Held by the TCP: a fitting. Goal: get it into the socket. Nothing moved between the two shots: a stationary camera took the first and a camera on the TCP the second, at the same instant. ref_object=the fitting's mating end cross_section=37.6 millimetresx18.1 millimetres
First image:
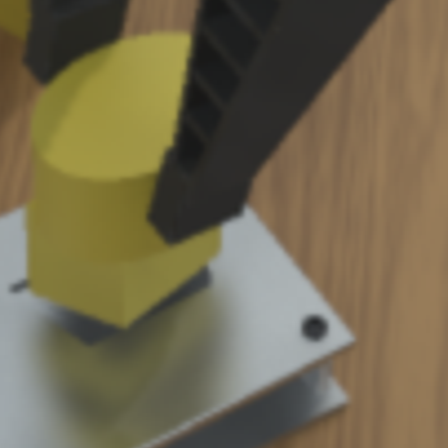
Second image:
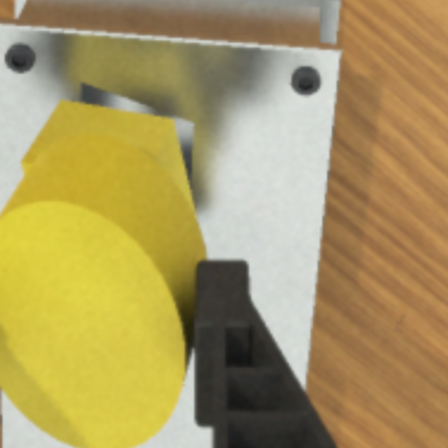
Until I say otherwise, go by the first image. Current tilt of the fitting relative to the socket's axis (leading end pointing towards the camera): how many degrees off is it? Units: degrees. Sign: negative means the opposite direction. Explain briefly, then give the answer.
If it were straight, the fitting would be seen about 37° from end-on
It's seen about 43° from end-on
Its back end leans 43 - 37 = 6° further from the camera, so its leading end points nearer to the camera
Answer: +6

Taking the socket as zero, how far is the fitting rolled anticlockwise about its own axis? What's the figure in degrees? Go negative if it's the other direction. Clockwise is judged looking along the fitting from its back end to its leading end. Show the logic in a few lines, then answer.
Across its leading end, its midline runs from (103, 244) to (170, 291)
Matched to the socket, that would run from (112, 238) to (161, 297)
So it's rolled about 15° anticlockwise
Answer: +15
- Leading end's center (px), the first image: (136, 267)
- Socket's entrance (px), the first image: (125, 279)
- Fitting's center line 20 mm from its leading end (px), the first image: (137, 189)
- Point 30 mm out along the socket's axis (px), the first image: (122, 176)
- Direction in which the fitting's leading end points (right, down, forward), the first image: [-0.01, 0.65, 0.76]
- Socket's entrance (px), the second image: (135, 185)
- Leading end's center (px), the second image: (140, 189)
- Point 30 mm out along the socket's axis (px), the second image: (108, 296)
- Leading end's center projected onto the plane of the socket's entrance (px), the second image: (142, 177)
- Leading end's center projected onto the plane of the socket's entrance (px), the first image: (137, 280)
